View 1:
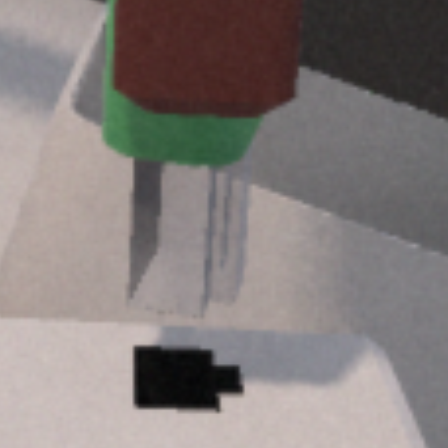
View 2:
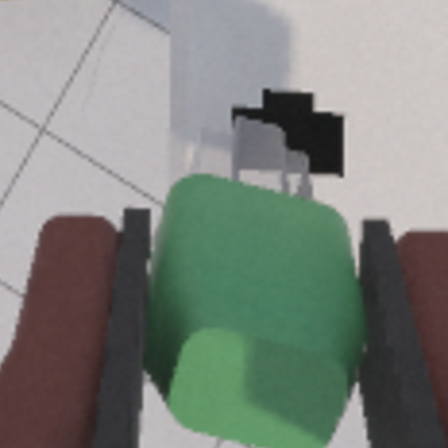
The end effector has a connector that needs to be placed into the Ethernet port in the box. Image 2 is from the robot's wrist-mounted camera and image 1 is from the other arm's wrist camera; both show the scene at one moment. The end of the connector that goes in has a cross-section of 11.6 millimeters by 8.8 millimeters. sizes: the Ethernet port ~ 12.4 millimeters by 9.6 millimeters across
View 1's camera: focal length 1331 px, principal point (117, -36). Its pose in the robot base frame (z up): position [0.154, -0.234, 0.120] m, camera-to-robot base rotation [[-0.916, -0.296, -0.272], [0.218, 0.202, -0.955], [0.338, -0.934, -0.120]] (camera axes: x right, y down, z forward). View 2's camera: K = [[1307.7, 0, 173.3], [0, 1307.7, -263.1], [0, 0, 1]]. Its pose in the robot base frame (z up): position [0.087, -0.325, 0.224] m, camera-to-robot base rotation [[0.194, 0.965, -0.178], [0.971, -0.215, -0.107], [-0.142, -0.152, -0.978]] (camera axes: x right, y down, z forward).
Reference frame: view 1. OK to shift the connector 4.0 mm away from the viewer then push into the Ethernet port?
No. That move goes the wrong way. Swing the connector's back end 6.3 deg away from the viewer, pivoting on its tip. Turn it 14.0 deg anticlockwise, as seen from its back end. Move the connector 4.0 mm toward the viewer. Then slide it straight in.
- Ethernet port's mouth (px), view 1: (174, 376)
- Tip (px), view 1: (178, 283)
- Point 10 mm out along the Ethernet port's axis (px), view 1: (180, 268)
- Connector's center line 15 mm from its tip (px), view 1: (187, 128)
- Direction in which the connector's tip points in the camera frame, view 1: [-0.04, 0.97, 0.24]
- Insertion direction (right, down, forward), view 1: [-0.05, 0.99, 0.14]
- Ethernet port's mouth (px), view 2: (287, 141)
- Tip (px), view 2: (245, 167)
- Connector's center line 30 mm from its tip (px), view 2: (255, 340)
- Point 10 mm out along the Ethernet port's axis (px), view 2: (282, 185)
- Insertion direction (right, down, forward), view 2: [0.14, -0.15, 0.98]
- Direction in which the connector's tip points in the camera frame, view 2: [0.03, -0.15, 0.99]
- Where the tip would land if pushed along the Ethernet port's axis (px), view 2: (251, 138)
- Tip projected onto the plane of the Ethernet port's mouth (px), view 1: (174, 357)
